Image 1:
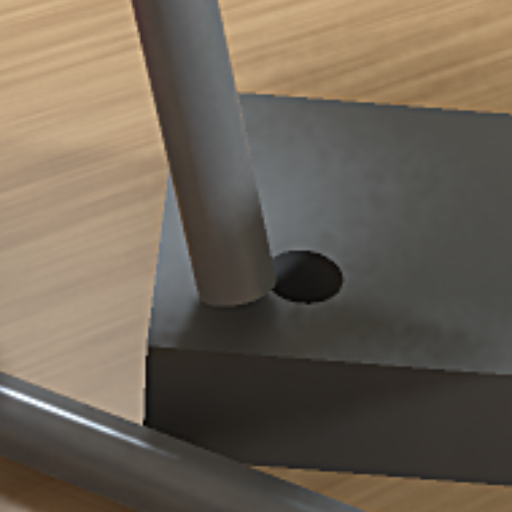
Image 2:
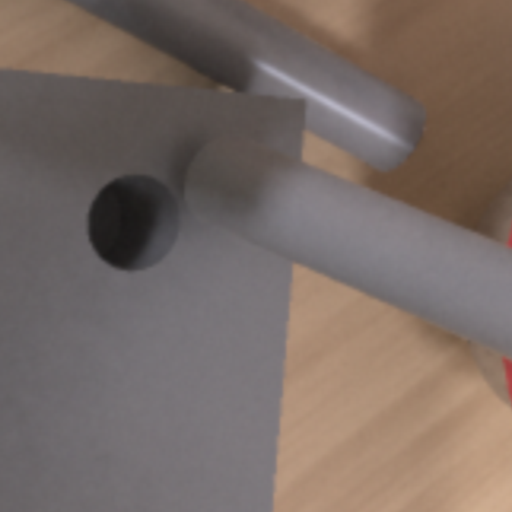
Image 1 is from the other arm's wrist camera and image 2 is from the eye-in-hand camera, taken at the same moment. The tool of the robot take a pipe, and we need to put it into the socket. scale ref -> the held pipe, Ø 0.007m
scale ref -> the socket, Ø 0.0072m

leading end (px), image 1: (237, 286)
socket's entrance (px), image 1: (303, 276)
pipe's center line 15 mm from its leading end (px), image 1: (203, 129)
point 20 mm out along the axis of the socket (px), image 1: (326, 96)
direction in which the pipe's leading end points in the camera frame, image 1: [0.20, 0.90, 0.38]
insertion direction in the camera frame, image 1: [-0.06, 0.77, 0.63]
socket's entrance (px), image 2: (134, 222)
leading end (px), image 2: (222, 178)
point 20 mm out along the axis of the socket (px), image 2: (266, 229)
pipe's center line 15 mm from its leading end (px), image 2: (360, 238)
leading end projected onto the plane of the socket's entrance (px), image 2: (213, 178)
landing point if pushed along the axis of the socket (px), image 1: (236, 299)
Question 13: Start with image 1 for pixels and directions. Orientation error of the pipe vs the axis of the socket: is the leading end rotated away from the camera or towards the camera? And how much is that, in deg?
15.1° towards
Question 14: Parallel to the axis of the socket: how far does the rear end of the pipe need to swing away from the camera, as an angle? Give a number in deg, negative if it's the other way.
-15.1
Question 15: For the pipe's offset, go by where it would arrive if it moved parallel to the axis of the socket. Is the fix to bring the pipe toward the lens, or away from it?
Away from the lens, 3.9 mm.
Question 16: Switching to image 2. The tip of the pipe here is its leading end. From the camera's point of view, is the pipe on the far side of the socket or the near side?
The far side
